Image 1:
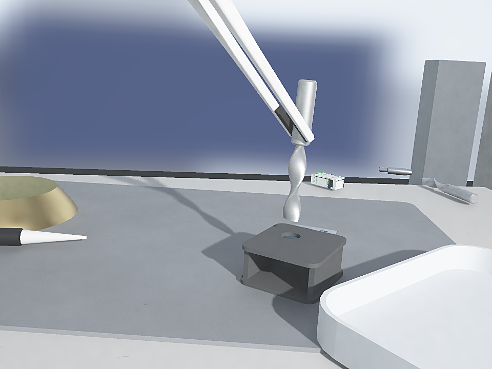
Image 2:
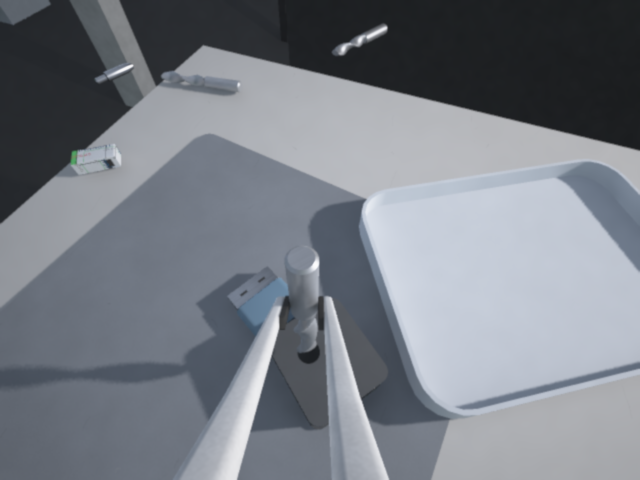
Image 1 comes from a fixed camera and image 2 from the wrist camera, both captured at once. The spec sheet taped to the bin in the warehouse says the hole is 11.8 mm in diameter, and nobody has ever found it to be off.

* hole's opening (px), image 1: (290, 235)
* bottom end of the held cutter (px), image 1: (290, 219)
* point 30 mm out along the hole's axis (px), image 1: (294, 186)
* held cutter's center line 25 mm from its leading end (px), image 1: (295, 177)
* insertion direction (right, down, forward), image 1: [-0.05, 0.97, 0.23]
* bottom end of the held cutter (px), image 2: (306, 346)
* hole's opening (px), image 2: (308, 351)
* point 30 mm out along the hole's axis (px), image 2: (307, 334)
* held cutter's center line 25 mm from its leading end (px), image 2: (305, 327)
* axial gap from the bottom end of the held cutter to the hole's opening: 9.7 mm
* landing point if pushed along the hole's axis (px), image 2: (306, 352)
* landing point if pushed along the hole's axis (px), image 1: (289, 235)

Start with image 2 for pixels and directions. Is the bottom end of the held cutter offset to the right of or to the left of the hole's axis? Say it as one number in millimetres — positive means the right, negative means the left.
-1.0

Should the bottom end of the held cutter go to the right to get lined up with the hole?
yes

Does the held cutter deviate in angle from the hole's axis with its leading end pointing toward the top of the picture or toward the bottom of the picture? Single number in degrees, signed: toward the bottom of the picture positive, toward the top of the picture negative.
+3

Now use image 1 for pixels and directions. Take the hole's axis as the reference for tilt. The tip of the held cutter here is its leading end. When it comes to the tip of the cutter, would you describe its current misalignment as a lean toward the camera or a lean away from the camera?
Toward

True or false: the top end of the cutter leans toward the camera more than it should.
False
